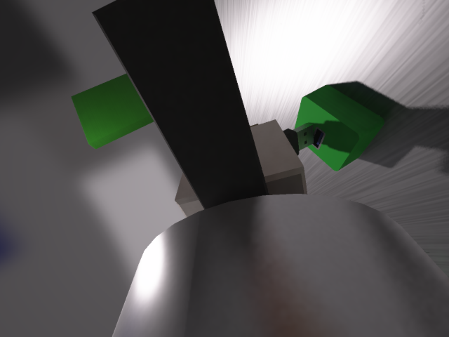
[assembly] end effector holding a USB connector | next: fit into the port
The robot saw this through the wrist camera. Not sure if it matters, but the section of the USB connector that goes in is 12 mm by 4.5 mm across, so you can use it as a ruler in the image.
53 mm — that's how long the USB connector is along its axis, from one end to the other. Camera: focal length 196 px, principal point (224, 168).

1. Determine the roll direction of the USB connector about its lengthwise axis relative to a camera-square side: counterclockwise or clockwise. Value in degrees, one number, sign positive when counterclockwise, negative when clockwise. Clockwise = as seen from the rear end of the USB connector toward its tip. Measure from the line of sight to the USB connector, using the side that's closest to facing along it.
-35.2

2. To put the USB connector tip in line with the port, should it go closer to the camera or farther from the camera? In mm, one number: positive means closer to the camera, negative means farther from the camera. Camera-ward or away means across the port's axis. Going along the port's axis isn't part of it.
1.9

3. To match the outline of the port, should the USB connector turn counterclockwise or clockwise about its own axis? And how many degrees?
clockwise, 24.6°

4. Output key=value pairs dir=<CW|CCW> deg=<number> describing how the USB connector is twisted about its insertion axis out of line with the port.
dir=CCW deg=24.6

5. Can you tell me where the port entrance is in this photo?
(317, 138)

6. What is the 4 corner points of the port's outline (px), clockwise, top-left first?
(317, 128), (324, 133), (317, 148), (311, 143)

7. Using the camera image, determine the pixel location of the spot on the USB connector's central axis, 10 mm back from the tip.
(296, 140)

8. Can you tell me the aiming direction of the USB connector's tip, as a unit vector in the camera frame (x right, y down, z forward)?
[0.88, -0.44, 0.19]

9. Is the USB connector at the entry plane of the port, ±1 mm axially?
yes

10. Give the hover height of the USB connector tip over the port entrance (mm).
0.4 mm

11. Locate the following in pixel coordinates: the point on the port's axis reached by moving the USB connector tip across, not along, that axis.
(316, 139)
